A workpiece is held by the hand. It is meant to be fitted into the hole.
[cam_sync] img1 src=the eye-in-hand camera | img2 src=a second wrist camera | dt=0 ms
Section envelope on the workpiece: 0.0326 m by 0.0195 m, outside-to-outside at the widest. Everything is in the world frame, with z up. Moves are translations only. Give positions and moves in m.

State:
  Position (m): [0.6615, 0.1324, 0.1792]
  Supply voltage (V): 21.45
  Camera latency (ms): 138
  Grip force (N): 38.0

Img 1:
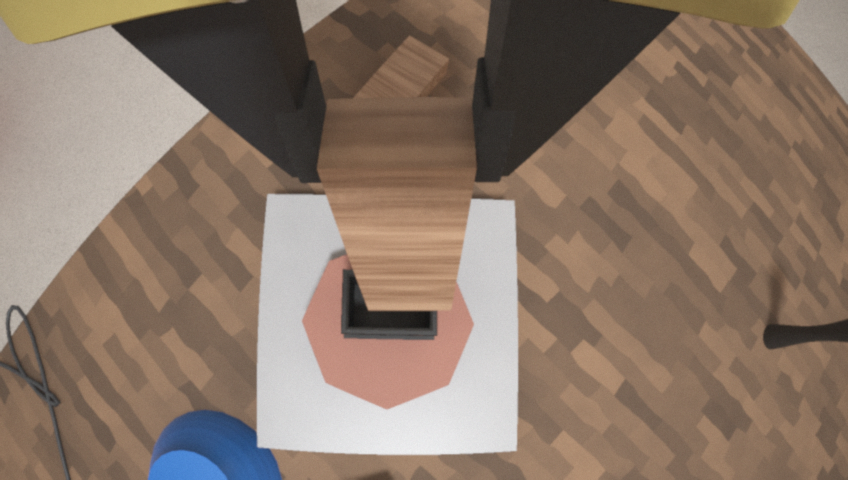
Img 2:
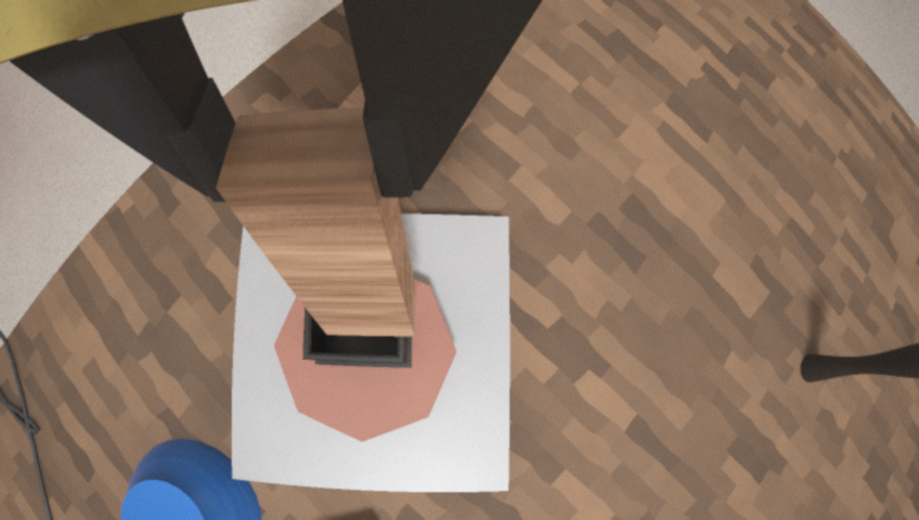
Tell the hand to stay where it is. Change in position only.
[0.0000, 0.0000, 0.0000]
